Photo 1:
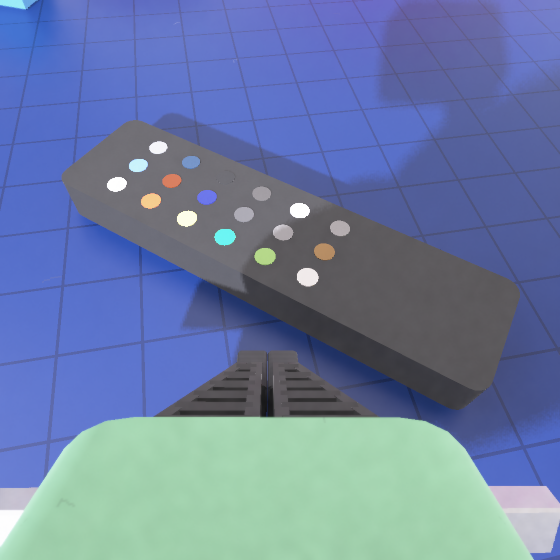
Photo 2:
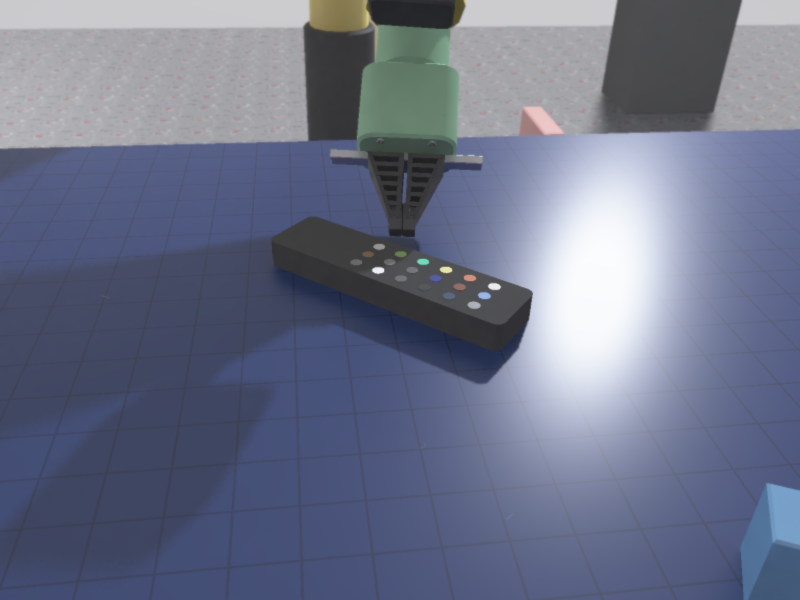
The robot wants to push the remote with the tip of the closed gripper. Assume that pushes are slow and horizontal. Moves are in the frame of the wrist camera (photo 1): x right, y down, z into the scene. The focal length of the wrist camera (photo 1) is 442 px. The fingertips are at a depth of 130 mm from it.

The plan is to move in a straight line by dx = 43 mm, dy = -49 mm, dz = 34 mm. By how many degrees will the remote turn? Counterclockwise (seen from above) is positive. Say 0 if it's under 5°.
36

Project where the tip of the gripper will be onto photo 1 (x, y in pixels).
(385, 217)
